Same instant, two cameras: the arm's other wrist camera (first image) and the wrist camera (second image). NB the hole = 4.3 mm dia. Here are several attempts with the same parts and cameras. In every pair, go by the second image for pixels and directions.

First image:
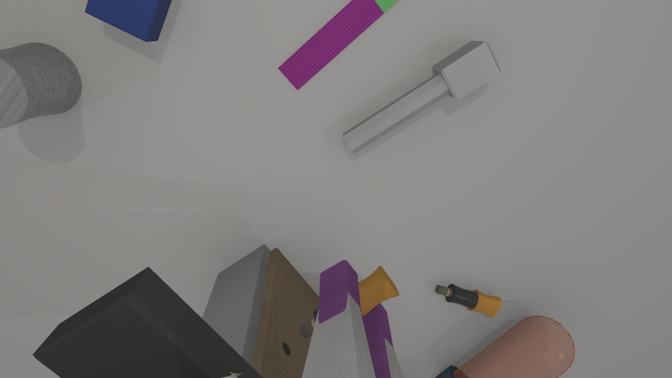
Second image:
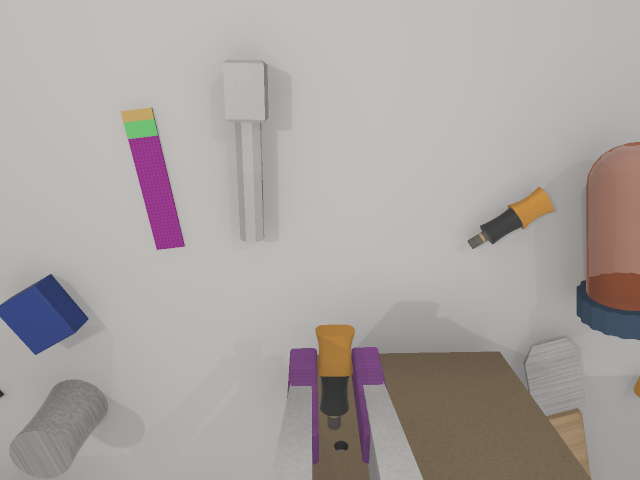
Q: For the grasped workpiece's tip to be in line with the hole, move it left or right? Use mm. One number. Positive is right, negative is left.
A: +2.2

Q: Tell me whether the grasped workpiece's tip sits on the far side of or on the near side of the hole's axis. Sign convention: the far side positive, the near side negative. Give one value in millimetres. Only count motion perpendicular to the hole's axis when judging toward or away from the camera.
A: -0.3

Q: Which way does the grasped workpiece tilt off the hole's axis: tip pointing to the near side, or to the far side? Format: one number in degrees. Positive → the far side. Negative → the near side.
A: -1

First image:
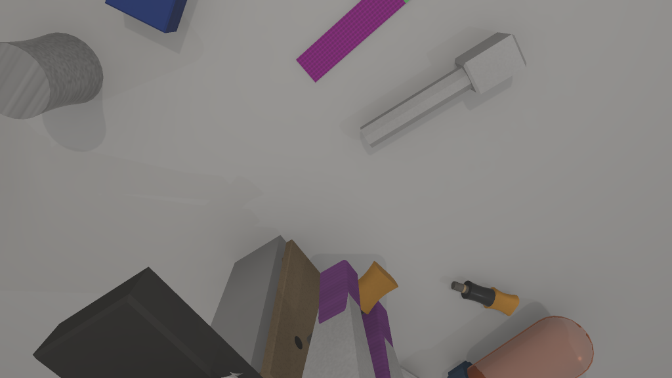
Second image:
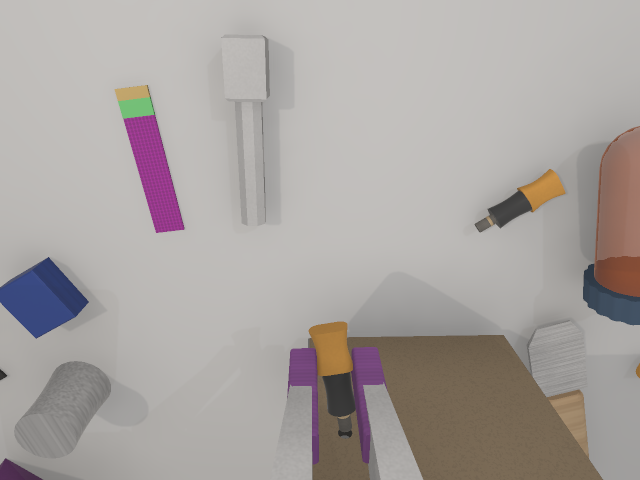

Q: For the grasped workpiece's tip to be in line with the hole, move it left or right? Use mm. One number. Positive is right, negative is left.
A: -0.2

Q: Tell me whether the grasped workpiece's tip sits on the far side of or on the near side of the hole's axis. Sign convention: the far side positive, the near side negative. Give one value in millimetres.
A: -3.0

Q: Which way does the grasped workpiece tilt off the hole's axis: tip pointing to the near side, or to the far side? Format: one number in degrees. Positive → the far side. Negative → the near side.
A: -9

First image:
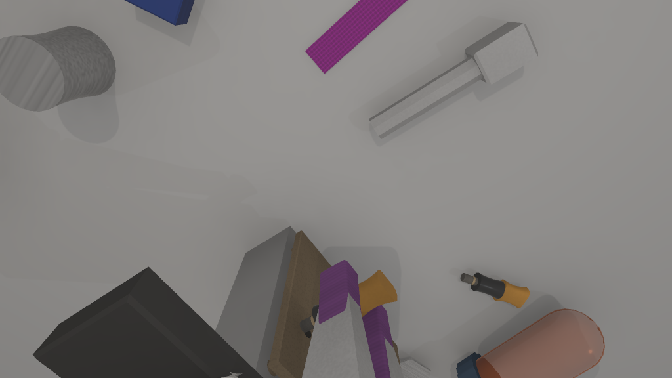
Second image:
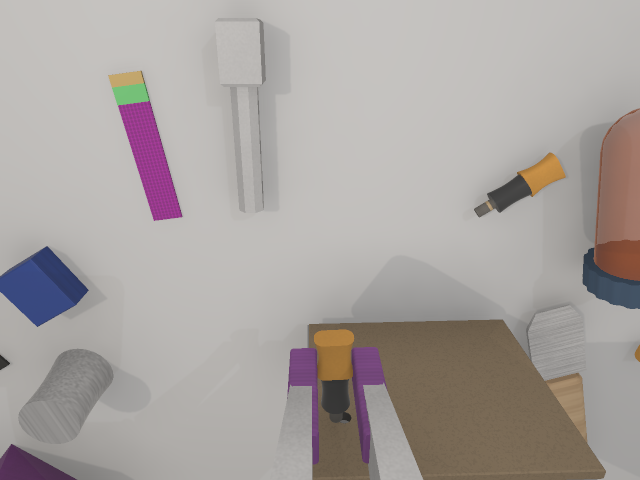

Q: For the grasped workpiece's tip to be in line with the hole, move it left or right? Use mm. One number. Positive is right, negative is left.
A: +2.6

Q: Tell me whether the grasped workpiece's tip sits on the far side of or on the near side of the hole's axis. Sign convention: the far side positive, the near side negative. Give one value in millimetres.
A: -0.4

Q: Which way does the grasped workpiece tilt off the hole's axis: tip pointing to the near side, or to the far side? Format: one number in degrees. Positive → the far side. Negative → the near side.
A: +5
